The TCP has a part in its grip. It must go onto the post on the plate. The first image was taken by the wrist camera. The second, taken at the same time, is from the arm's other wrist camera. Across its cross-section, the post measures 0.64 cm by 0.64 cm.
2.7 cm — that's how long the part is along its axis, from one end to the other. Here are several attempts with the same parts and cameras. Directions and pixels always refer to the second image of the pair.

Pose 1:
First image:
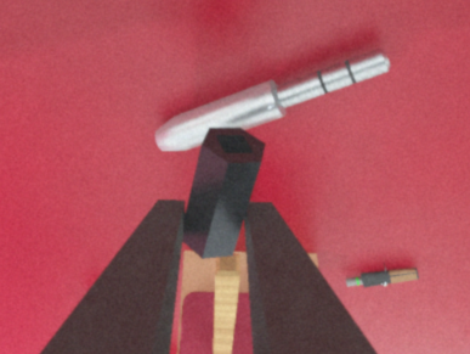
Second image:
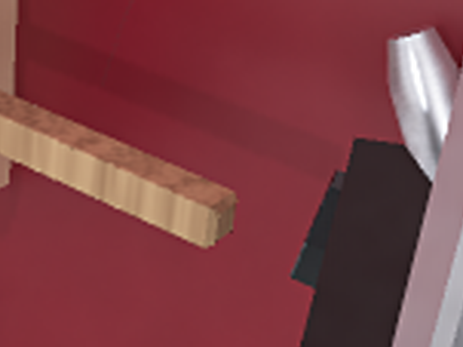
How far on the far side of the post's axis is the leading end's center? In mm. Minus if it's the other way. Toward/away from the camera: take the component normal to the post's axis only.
-2.2
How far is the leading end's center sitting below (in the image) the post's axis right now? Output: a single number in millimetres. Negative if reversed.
-4.5
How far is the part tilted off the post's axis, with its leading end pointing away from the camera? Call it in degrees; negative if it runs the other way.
-19.8
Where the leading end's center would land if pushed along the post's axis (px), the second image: (233, 188)

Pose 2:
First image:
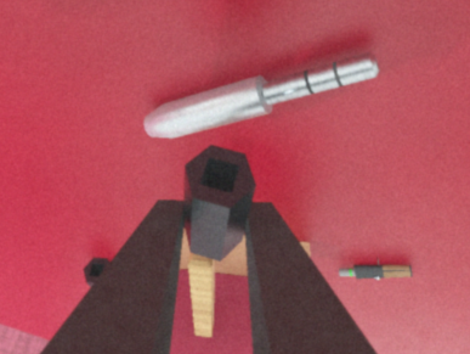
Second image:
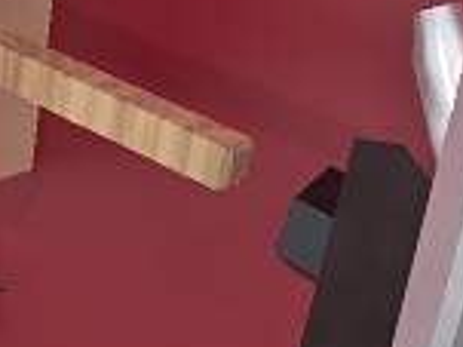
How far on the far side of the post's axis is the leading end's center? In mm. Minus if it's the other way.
2.1
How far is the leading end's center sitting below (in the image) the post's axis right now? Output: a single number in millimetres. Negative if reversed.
2.2
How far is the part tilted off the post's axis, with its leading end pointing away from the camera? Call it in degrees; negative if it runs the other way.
-0.8
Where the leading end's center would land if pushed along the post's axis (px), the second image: (239, 184)

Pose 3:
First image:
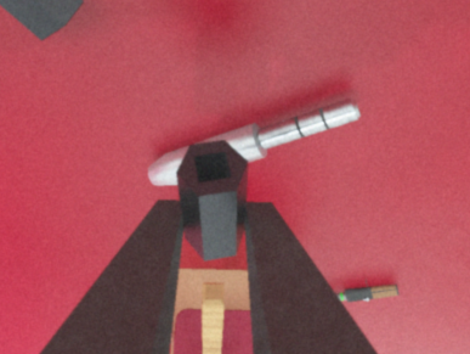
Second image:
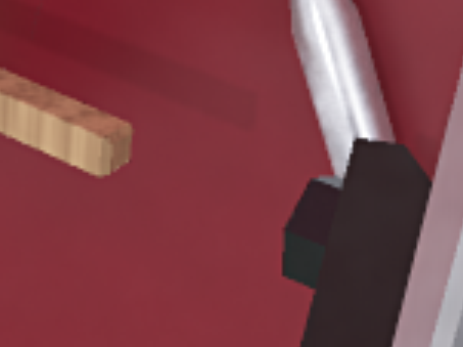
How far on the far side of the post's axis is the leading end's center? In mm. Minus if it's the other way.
2.3
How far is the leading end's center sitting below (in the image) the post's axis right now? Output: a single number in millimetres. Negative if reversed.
-1.2
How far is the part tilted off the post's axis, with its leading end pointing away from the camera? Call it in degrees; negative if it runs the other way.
1.3
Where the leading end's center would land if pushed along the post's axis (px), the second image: (132, 147)
